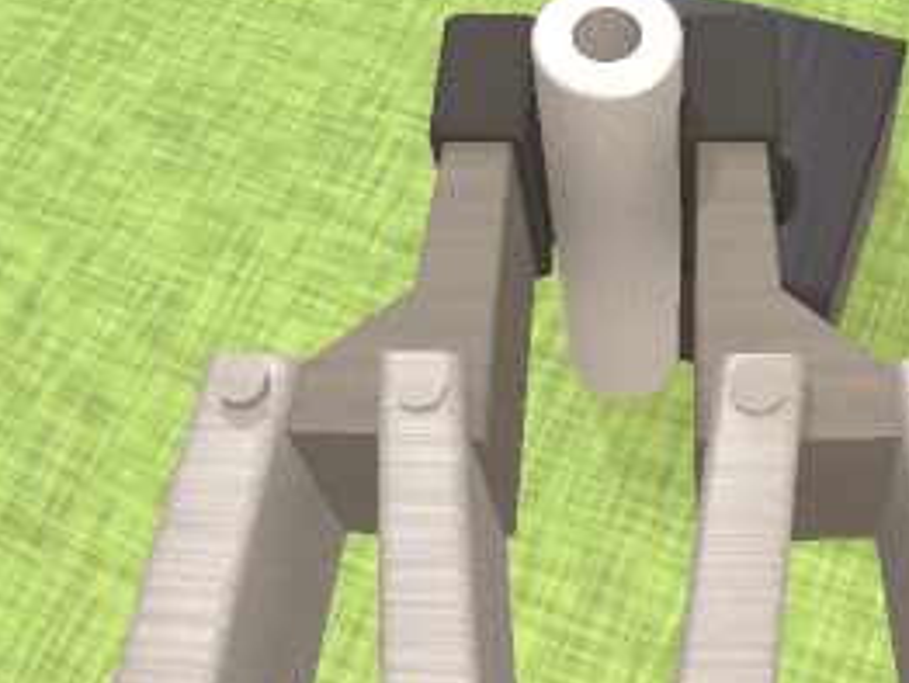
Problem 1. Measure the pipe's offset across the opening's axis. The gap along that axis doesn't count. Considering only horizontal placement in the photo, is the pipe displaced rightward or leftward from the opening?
It's displaced leftward.
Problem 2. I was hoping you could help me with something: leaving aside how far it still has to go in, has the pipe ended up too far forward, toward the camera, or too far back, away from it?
forward
